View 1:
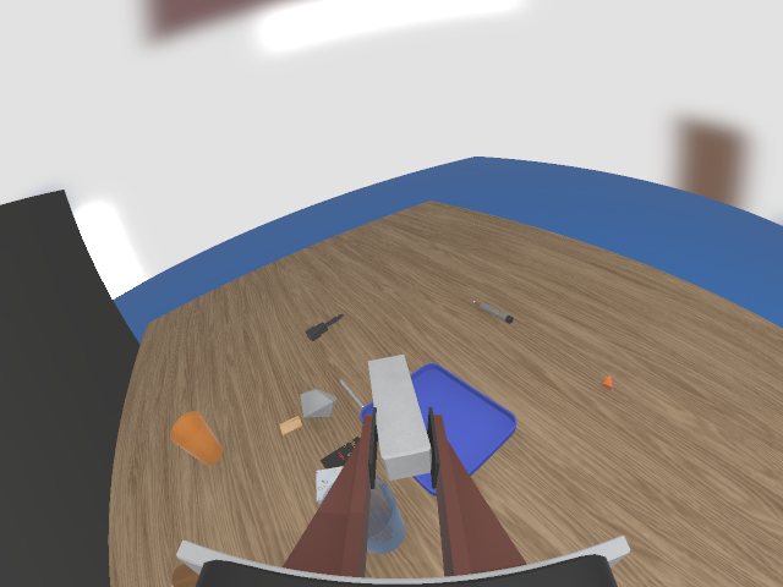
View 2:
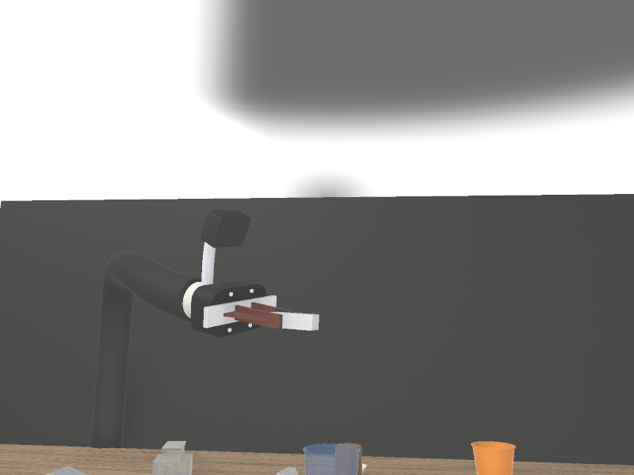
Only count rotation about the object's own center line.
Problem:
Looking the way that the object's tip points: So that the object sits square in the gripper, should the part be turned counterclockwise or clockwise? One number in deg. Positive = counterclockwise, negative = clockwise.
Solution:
-7
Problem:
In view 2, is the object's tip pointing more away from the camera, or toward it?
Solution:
Toward
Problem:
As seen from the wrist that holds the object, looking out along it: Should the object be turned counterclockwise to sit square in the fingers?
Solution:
No
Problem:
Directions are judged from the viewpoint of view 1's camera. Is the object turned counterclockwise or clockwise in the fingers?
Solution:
Counterclockwise
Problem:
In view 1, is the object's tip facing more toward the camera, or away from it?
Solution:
Away
